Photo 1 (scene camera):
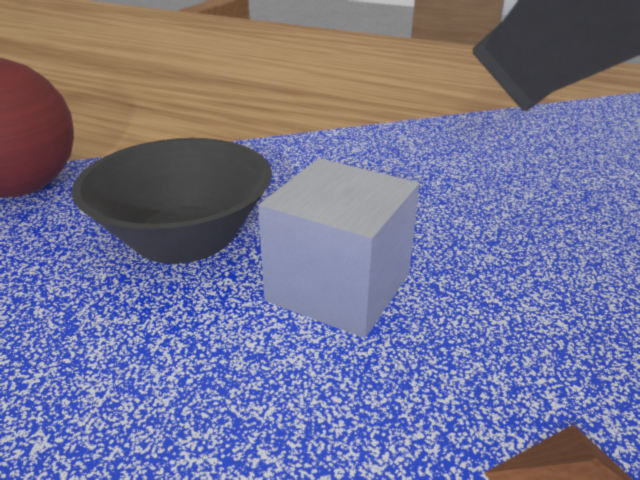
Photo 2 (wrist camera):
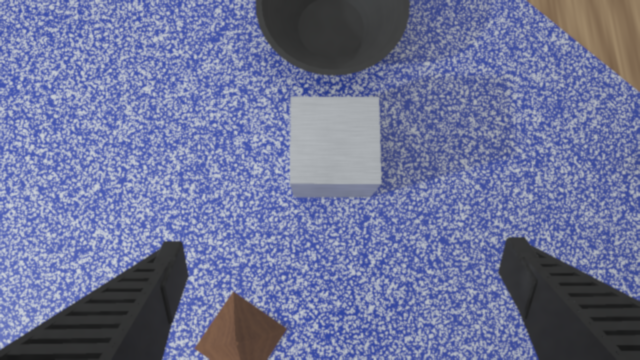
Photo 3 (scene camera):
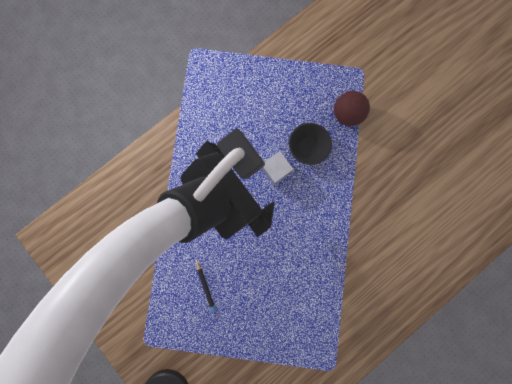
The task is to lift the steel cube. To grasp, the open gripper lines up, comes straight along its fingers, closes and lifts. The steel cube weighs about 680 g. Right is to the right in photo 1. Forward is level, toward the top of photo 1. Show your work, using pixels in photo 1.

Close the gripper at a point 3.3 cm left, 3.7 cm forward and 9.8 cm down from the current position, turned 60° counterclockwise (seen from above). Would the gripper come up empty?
Open fingertips: (317, 197) and (472, 321)
Their height above the table: 1.3 cm
Way in: clear.
The fingers overlap it by 2.3 cm from their tips.
They meet a corner or a slope.
That's too steep for friction to hold.
Answer: Yes.
